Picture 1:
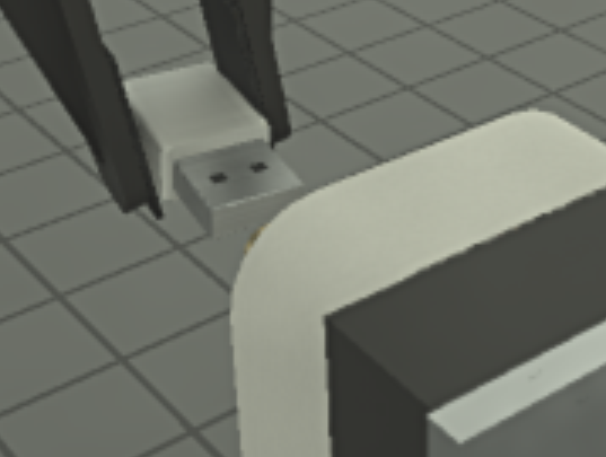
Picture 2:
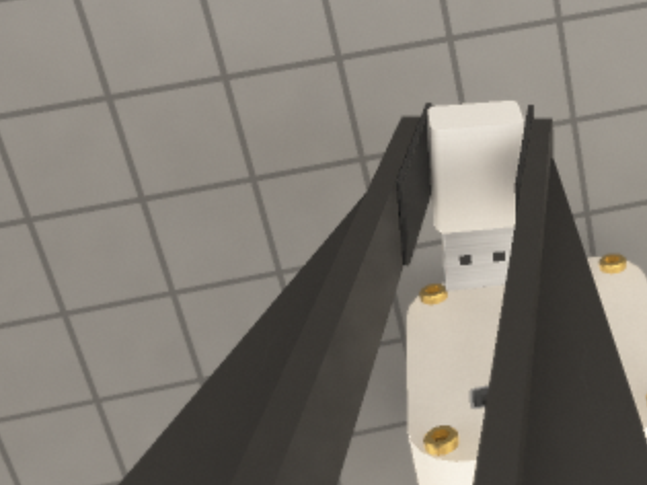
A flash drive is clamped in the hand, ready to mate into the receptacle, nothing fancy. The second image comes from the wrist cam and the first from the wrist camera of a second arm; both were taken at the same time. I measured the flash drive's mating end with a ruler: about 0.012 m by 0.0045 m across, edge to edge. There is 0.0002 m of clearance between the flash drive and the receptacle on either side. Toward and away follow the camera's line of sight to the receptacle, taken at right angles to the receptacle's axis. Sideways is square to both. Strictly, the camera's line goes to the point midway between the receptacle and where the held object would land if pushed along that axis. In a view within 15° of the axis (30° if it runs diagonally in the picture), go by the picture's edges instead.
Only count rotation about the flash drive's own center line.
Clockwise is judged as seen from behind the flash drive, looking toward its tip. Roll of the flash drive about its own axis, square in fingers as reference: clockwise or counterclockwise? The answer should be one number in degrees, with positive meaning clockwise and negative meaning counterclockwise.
-12.9
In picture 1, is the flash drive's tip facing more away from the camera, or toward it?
toward
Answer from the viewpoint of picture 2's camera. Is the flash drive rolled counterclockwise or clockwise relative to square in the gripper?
counterclockwise
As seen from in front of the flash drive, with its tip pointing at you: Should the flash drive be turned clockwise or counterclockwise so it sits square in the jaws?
counterclockwise
